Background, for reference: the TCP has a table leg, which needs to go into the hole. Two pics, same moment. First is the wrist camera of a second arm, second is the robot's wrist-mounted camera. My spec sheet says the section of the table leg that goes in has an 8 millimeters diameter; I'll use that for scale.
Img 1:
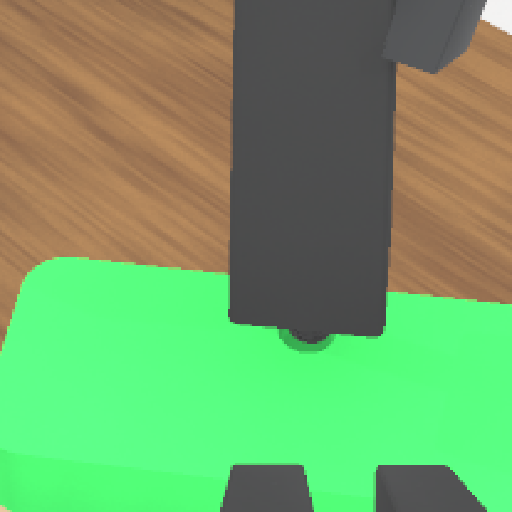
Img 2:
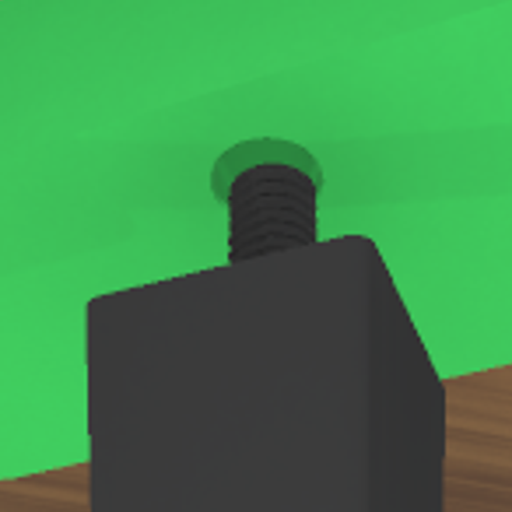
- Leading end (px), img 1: [310, 325]
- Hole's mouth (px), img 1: [306, 329]
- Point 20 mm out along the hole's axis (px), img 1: [312, 249]
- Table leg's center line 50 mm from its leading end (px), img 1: [315, 122]
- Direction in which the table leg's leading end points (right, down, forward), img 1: [0.04, 0.74, 0.67]
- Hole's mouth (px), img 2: [266, 181]
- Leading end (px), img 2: [272, 191]
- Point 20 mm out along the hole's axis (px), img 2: [266, 381]
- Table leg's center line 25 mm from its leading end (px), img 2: [273, 456]
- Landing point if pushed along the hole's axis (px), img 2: [272, 180]
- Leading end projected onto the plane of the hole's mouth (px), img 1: [310, 330]
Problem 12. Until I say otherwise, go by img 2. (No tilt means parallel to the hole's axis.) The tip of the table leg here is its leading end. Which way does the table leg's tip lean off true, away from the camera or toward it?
Toward
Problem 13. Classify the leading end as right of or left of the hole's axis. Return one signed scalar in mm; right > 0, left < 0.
0.5
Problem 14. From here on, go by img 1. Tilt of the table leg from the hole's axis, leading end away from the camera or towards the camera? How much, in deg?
Away, 4°
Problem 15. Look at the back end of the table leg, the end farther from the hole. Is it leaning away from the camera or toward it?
Toward it
